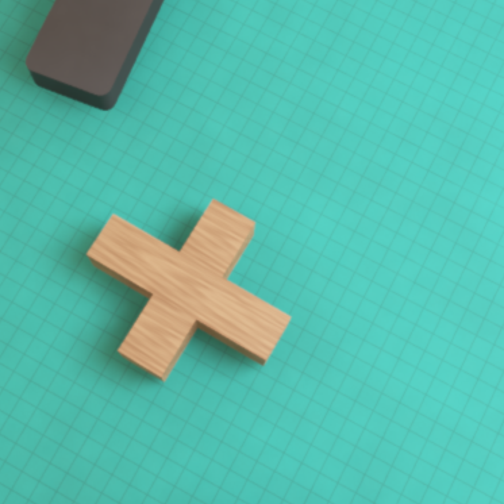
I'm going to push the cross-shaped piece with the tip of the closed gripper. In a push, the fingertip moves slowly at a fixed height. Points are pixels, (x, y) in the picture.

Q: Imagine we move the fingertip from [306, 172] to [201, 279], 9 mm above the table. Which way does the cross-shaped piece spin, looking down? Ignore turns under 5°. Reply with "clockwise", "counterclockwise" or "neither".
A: neither
